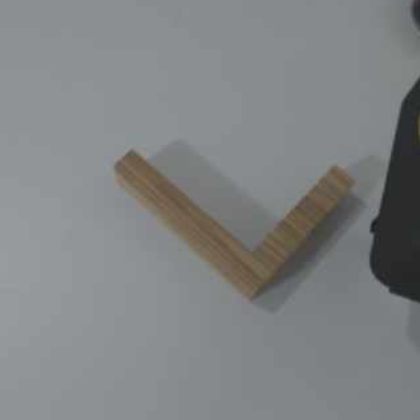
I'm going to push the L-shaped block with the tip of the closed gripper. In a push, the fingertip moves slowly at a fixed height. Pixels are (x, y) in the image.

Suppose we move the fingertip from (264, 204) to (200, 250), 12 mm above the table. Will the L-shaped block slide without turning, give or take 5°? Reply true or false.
true
